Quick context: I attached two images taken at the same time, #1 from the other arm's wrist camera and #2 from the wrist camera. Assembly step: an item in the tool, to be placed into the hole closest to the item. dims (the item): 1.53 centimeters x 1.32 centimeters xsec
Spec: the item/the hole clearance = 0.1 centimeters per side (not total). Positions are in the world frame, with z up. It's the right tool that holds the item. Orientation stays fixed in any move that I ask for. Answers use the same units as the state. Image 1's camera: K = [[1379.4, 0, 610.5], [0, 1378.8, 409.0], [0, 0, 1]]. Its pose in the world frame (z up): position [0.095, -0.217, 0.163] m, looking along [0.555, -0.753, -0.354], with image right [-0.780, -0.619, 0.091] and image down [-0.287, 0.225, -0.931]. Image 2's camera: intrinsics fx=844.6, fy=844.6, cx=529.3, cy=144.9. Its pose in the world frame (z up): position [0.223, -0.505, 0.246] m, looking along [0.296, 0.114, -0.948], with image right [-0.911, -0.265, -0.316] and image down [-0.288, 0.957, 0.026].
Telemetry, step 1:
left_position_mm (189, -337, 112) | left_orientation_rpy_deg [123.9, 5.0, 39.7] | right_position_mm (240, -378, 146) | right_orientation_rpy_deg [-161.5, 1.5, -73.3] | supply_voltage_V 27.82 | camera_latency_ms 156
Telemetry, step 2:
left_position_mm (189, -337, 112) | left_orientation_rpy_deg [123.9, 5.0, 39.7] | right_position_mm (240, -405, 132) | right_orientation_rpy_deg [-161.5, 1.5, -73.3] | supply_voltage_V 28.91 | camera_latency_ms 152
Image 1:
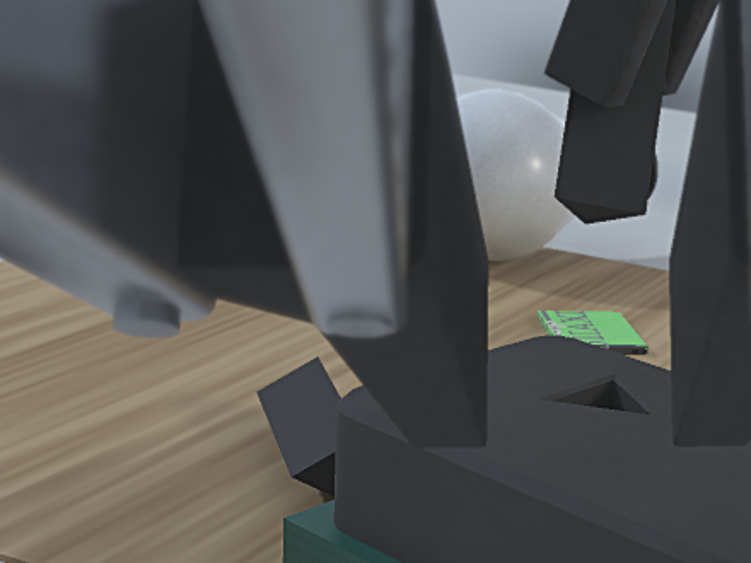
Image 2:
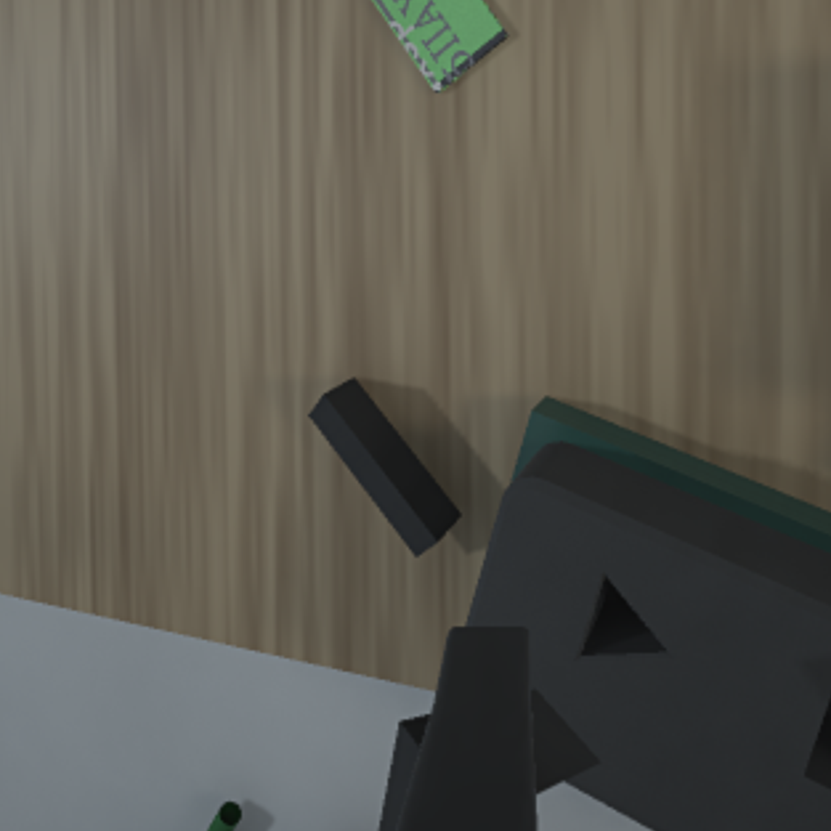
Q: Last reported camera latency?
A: 152 ms
